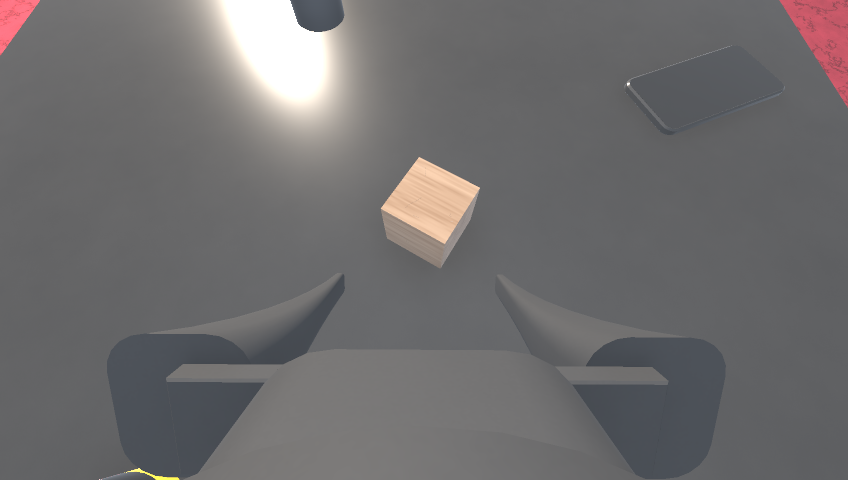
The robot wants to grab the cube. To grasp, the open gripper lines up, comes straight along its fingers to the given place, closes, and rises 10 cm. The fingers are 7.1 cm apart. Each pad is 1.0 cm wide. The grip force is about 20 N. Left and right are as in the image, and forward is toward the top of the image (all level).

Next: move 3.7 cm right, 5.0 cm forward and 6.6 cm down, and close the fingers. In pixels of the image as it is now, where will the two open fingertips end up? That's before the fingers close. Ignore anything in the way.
(422, 240) and (522, 241)

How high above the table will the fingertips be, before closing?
2.2 cm

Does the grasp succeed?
No.
